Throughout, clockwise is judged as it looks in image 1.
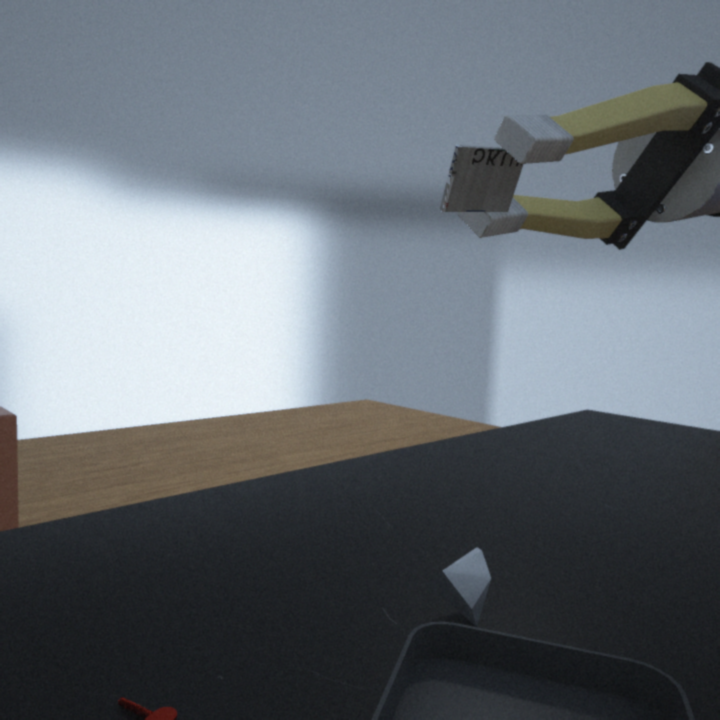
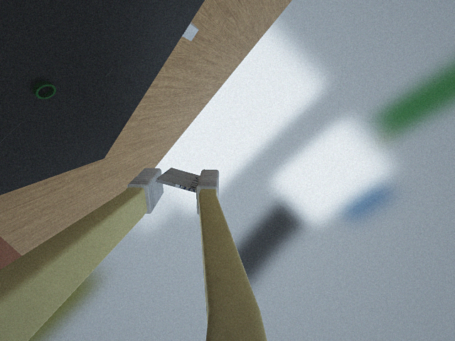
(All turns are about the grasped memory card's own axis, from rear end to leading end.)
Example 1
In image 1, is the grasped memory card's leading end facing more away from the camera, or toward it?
Toward
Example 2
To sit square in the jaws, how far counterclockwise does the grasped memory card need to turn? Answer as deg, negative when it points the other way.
-15
